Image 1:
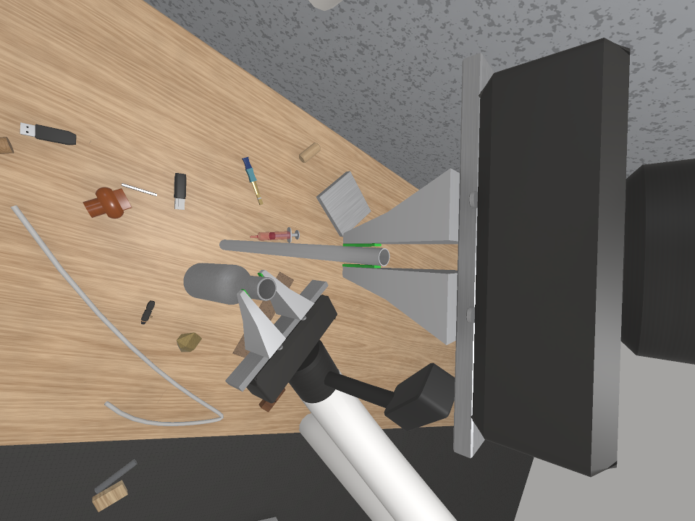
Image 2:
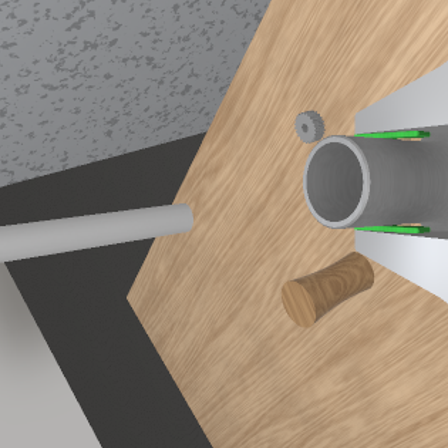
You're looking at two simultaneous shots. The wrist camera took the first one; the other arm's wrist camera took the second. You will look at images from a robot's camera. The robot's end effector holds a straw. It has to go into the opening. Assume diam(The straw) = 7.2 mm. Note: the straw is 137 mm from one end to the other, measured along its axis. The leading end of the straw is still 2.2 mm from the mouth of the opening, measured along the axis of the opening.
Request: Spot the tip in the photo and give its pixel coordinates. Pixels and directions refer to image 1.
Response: [224, 244]
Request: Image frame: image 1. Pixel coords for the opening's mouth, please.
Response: [267, 289]
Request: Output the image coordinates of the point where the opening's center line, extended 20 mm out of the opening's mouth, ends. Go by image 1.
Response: [283, 291]
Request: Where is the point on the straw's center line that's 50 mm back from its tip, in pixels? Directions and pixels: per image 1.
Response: [264, 247]
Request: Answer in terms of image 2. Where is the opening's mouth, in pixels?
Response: [333, 182]
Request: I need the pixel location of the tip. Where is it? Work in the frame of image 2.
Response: [185, 217]
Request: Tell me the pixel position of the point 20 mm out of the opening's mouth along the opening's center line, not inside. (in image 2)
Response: [252, 182]
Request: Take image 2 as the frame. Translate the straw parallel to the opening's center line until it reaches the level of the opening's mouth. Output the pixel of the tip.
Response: [192, 217]
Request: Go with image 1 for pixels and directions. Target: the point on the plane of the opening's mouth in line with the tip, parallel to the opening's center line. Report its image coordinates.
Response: [222, 244]
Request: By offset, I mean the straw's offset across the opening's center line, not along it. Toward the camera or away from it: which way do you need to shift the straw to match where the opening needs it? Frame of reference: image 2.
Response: Toward
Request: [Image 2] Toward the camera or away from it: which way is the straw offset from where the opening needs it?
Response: Away
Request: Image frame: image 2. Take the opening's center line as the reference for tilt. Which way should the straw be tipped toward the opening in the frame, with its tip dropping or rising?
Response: dropping
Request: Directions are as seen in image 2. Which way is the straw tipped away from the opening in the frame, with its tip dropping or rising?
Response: rising
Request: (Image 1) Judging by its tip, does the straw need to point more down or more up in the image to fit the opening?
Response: down
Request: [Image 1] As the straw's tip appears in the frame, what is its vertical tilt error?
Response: Tip tilted up
